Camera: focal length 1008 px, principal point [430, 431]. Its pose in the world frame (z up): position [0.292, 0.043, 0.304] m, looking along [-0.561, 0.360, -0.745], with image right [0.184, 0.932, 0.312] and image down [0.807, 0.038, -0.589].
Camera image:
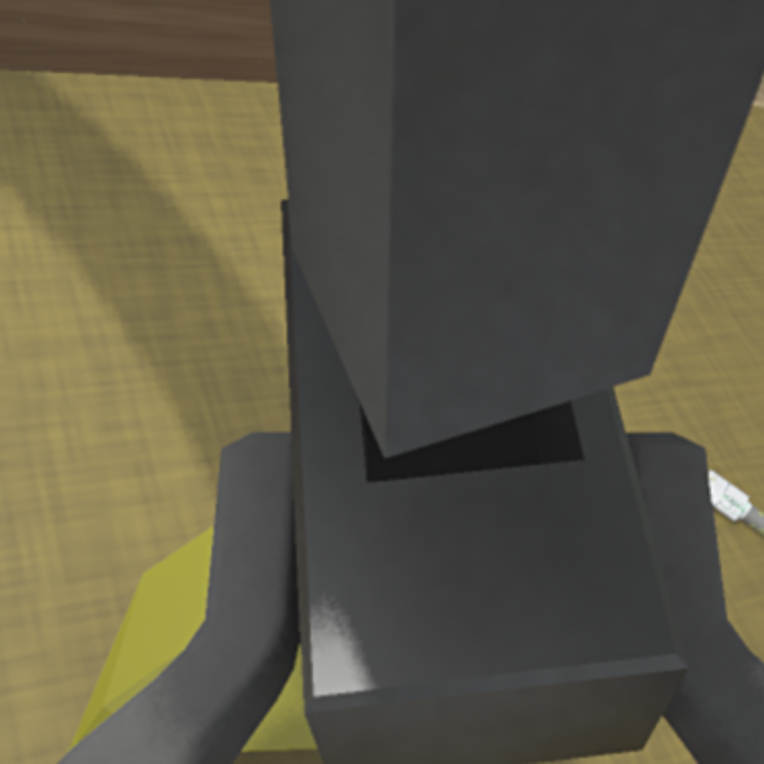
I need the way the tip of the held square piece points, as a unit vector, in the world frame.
[-0.02, 0.27, -0.96]
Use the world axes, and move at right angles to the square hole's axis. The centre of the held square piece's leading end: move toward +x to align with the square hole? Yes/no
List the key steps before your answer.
Move to the right ≈ -0.1 mm, along [0.22, 0.92, 0.32]
Move away from the viewer ≈ 9.2 mm, along [-0.98, 0.20, 0.09]
x: -0.1 × 0.22 + 9.2 × -0.98 = -9.0 mm
Answer: No
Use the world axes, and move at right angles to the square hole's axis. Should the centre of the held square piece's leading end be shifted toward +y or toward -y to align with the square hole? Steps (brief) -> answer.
Move to the right ≈ -0.1 mm, along [0.22, 0.92, 0.32]
Move away from the viewer ≈ 9.2 mm, along [-0.98, 0.20, 0.09]
y: -0.1 × 0.92 + 9.2 × 0.2 = 1.7 mm
Answer: +y
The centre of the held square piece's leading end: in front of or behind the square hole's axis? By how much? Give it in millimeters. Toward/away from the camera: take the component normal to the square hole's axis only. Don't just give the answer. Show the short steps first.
Tip at [463, 320], square hole at [461, 383]
Gap along the axis ≈ 19.3 mm
Pushed straight in, it lands at [461, 477]
Its miss has a component of 94.4 px toward the viewer
Scale that way ≈ 10.25 px/mm
Offset = 94.4 / 10.25 = 9.2 mm
Answer: 9.2 mm in front
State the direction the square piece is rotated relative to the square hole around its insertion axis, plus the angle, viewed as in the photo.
counterclockwise, 15°
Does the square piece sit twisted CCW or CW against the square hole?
It sits twisted 15° CCW.
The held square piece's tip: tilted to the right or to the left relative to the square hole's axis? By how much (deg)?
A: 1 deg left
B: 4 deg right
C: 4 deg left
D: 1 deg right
C
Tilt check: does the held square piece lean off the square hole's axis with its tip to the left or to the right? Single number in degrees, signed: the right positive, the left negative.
-4
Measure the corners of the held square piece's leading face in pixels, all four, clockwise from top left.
[312, 266], [521, 212], [625, 377], [394, 448]
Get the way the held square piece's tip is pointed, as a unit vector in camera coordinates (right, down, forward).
[-0.05, 0.56, 0.83]
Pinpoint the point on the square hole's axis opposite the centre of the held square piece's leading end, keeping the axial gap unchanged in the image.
[464, 214]
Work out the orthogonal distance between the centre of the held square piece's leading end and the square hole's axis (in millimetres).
9.2
